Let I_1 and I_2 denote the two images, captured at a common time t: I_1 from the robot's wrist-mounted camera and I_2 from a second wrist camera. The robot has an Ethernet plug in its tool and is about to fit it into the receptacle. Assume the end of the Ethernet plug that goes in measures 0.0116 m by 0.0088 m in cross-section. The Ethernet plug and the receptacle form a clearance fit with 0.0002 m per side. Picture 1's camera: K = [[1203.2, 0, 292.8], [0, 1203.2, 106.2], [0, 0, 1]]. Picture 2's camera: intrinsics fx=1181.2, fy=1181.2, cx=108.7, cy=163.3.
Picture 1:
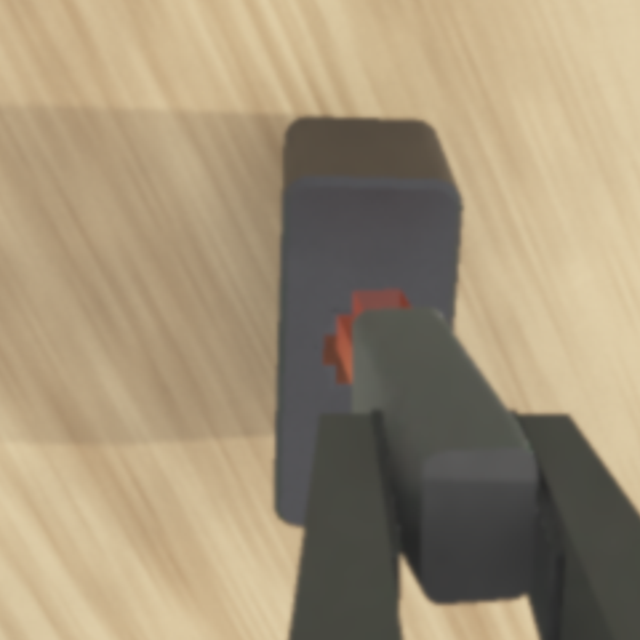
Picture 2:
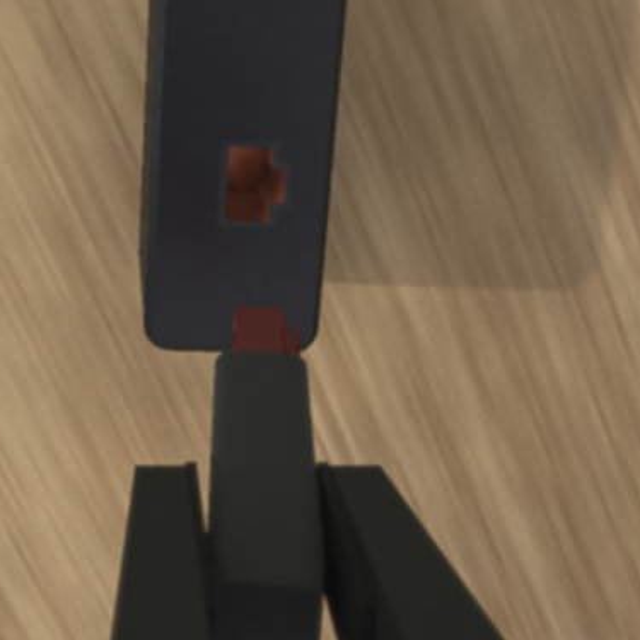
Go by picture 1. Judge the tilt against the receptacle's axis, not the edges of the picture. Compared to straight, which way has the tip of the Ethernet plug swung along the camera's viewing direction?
Away from the camera

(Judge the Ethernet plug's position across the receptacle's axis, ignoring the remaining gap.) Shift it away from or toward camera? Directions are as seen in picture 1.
Away

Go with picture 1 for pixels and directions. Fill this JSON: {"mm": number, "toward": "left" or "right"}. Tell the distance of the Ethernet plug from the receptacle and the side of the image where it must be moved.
{"mm": 3.1, "toward": "left"}

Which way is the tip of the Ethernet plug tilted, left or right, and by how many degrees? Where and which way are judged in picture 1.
Left, 7 degrees

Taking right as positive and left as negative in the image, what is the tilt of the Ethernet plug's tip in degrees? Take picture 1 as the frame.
-7°

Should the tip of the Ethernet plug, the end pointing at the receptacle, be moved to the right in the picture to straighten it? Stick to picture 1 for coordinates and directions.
Yes
